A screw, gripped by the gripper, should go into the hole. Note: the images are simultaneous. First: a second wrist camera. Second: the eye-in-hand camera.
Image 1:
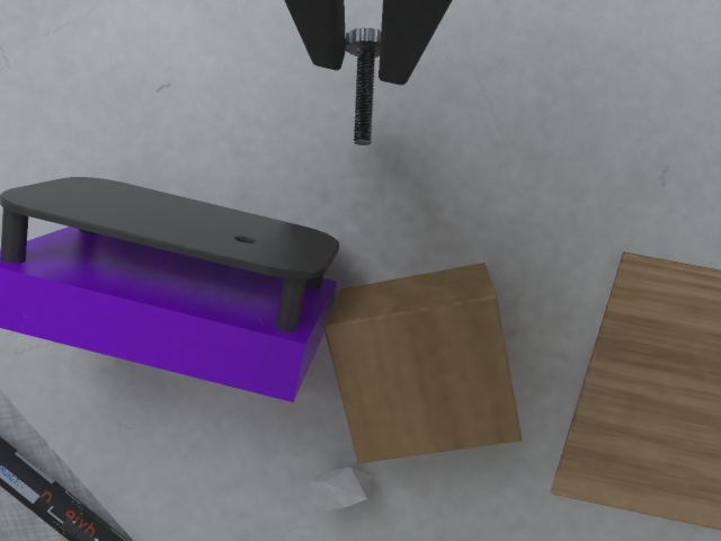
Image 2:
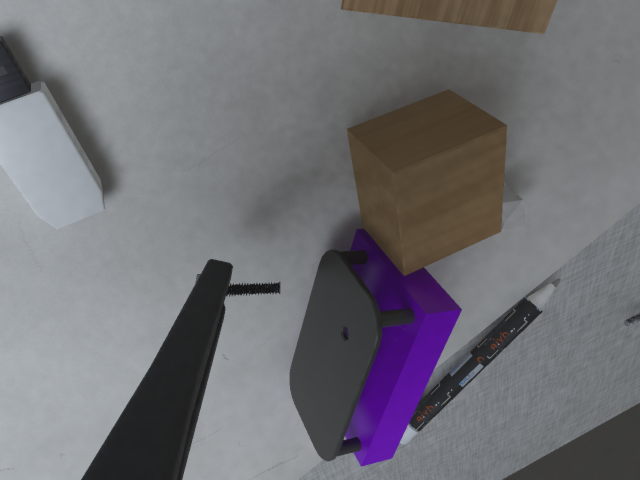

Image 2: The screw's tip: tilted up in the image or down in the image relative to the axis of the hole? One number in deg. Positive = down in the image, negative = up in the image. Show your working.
Tip at [280, 287]
10 mm back along its center line: [245, 289]
If it were straight, that would be at [247, 290]
The difference has a component of 2.3 px up in the image
At about 3.56 px/mm, that's 2.3 / 3.56 = 0.6 mm
Its tail end leans asin(0.6 / 10) = 3° that way, so its tip points down in the image
Answer: 3

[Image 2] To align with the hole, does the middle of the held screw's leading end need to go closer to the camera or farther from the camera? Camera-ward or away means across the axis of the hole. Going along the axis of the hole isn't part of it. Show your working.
Image 2: tip at [280, 287], hole at [344, 333]
Image 1: tip at [362, 143], hole at [245, 239]
Let g be the gap along the axis, d the offset away from image 2's camera, and s the offset downward in image 2
s ≈ -15.8 mm
In image 2 it looks 16.5 mm out along the axis: 0.88 g + 0.48 d + 0.02 s = 16.5
In image 1 it looks 21.0 mm across the axis (right is positive): -0.49 d - 0.87 s = 21.0
Solving: g = 27.2 mm, d = -14.8 mm
Answer: farther

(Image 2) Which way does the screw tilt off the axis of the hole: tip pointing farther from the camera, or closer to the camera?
closer
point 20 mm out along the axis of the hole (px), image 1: [260, 153]
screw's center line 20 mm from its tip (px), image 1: [366, 52]
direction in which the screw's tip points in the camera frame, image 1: [-0.04, 1.00, -0.03]
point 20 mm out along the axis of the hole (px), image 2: [289, 340]
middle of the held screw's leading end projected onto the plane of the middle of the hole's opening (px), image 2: [361, 281]
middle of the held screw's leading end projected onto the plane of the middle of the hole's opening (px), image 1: [336, 261]

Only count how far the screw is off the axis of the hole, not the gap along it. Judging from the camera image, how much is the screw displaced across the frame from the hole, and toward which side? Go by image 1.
21.3 mm toward the right

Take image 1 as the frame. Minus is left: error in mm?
21.3 mm
